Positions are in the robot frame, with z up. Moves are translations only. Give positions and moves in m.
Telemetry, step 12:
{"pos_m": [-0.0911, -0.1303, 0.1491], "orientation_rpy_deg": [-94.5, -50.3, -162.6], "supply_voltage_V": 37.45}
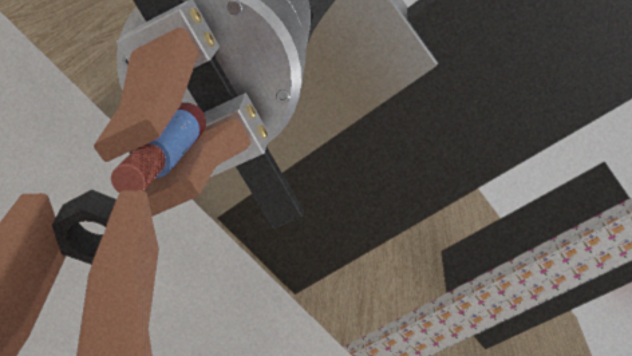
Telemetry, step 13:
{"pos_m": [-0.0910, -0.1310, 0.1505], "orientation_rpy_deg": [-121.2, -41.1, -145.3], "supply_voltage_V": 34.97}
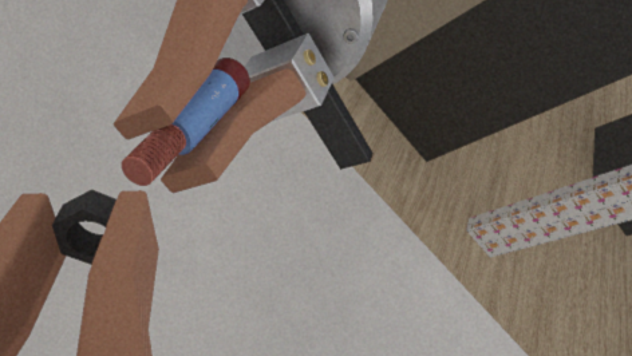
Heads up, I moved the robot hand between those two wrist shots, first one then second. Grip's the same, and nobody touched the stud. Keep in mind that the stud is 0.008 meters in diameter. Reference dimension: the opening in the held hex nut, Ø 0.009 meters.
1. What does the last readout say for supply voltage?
34.97 V
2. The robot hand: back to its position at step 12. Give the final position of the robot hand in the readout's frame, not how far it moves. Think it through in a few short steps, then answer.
Now at [-0.0910, -0.1310, 0.1505]
Move by [-0.0001, 0.0007, -0.0014]
x: -0.0910 - 0.0001 = -0.0911
y: -0.1310 + 0.0007 = -0.1303
z: 0.1505 - 0.0014 = 0.1491
So: [-0.0911, -0.1303, 0.1491]
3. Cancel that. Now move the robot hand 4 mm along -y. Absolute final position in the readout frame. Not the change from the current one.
[-0.0910, -0.1350, 0.1505]
